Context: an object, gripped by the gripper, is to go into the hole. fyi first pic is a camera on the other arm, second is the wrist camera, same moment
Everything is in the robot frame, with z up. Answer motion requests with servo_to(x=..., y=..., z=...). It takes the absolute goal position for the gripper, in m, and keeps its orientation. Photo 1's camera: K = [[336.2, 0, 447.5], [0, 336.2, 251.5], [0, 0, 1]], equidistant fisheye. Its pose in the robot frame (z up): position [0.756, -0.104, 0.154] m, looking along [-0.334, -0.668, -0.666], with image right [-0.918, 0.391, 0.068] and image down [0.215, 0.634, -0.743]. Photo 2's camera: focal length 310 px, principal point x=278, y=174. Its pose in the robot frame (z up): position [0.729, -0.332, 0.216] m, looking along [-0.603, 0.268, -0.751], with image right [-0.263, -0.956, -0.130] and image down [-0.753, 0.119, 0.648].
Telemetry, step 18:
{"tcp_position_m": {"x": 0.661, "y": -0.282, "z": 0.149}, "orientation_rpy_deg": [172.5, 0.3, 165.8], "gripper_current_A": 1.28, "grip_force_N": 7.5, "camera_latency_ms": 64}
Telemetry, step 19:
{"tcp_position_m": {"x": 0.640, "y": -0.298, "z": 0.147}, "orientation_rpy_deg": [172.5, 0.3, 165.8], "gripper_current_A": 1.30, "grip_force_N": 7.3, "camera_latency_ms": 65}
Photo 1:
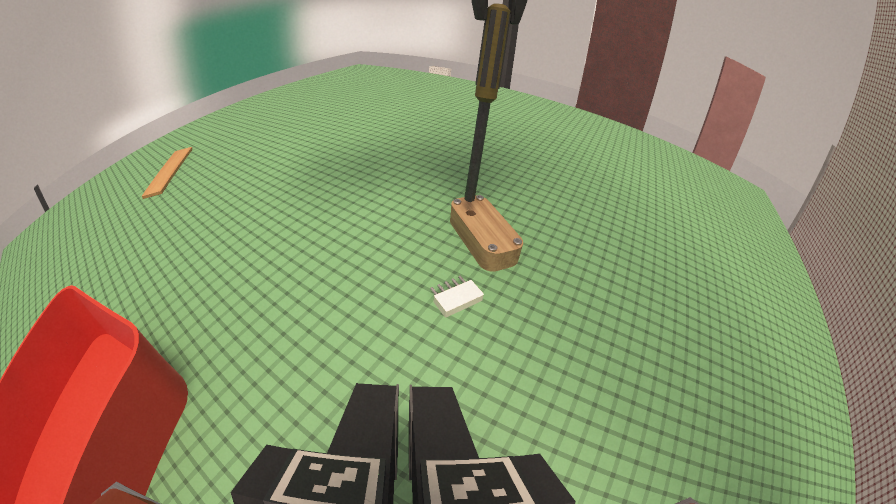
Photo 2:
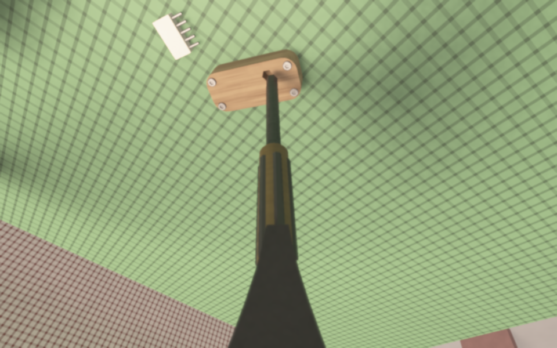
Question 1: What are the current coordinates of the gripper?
{"x": 0.640, "y": -0.298, "z": 0.147}
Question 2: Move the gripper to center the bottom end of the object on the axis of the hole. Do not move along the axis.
servo_to(x=0.640, y=-0.294, z=0.147)
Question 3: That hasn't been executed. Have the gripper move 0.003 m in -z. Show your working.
Now at {"x": 0.640, "y": -0.298, "z": 0.147}
Move by {"x": 0.000, "y": 0.000, "z": -0.003}
x: 0.640 + 0.000 = 0.640
y: -0.298 + 0.000 = -0.298
z: 0.147 - 0.003 = 0.144
Answer: servo_to(x=0.640, y=-0.298, z=0.144)
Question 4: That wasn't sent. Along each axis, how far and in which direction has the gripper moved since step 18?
{"x": -0.021, "y": -0.016, "z": -0.002}
